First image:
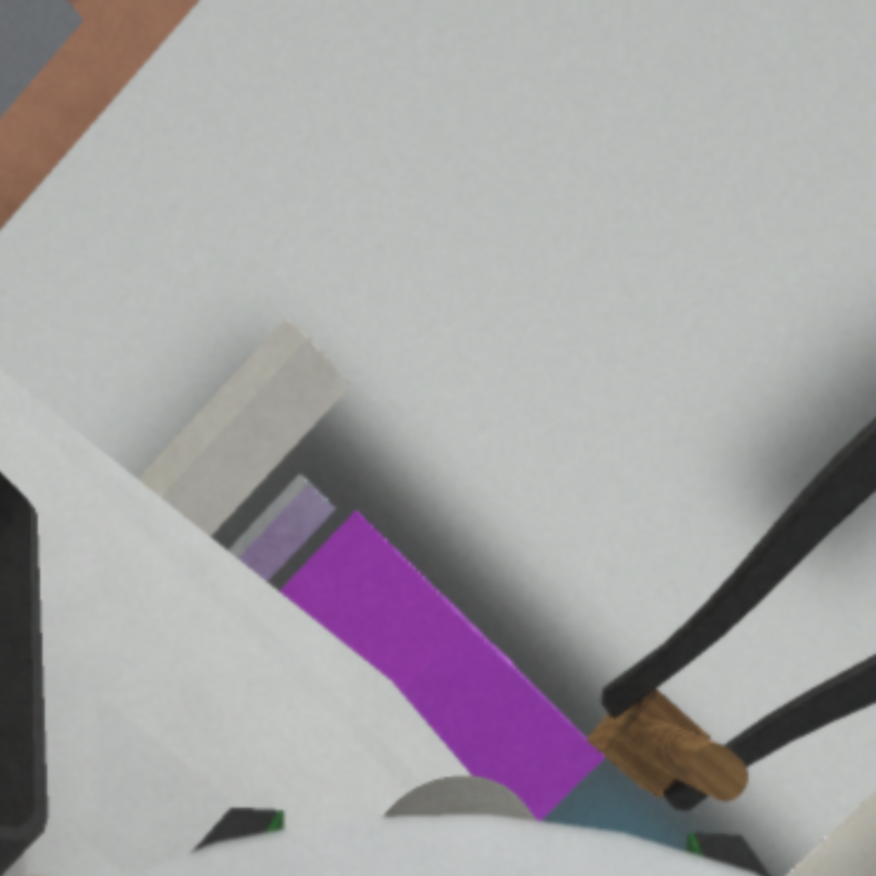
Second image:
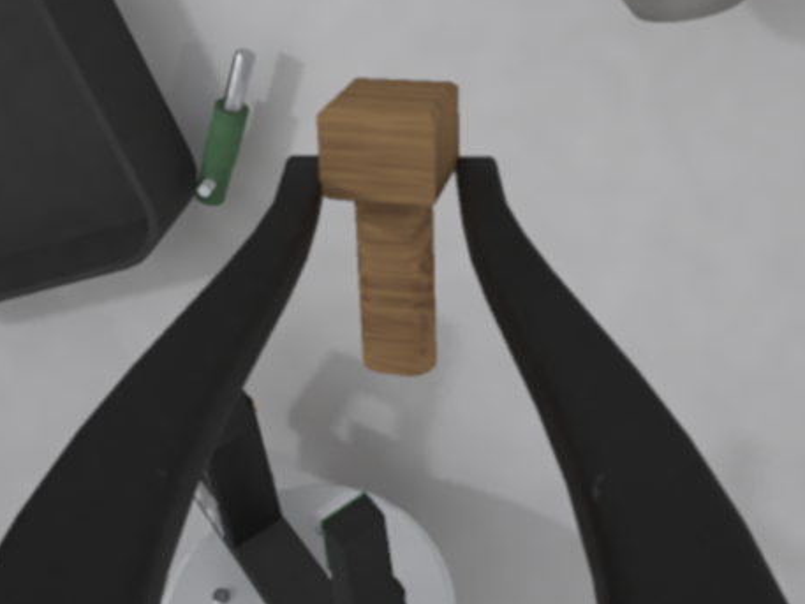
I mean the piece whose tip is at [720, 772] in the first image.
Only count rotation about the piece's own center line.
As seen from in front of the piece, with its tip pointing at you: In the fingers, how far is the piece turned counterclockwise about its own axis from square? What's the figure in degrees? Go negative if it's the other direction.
15

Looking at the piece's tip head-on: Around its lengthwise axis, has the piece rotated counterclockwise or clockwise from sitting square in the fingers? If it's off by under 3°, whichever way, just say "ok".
Counterclockwise
